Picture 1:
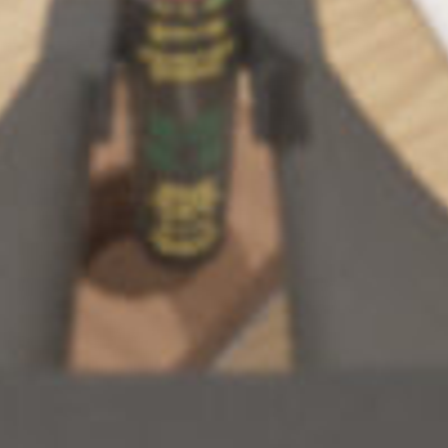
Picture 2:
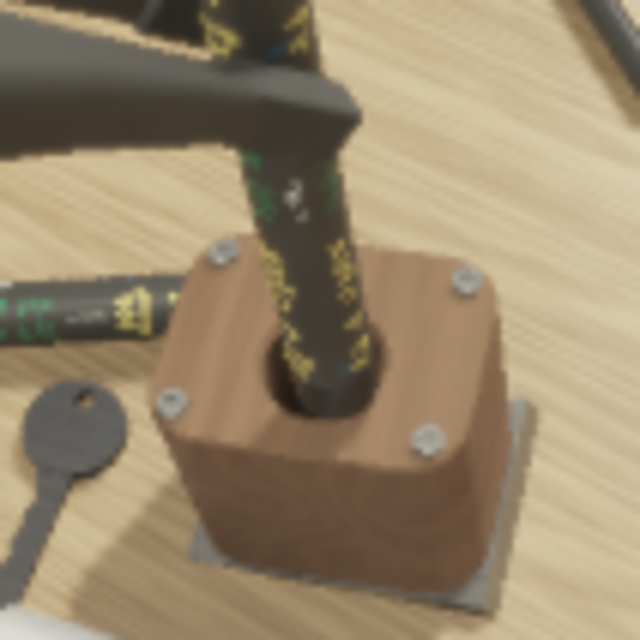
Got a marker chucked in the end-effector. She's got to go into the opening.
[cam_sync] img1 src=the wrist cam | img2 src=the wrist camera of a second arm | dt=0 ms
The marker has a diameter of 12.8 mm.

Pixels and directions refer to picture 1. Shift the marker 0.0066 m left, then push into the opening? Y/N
Yes. It's already straight, so go ahead.
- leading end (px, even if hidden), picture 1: (181, 230)
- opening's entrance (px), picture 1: (134, 232)
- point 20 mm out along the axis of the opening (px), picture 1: (130, 197)
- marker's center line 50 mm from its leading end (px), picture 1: (182, 117)
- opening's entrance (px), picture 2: (320, 361)
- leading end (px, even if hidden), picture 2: (338, 388)
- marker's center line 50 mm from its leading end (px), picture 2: (295, 186)
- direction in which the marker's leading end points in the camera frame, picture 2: [0.09, 0.59, 0.80]
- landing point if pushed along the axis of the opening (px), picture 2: (339, 392)
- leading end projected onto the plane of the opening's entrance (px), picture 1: (181, 232)
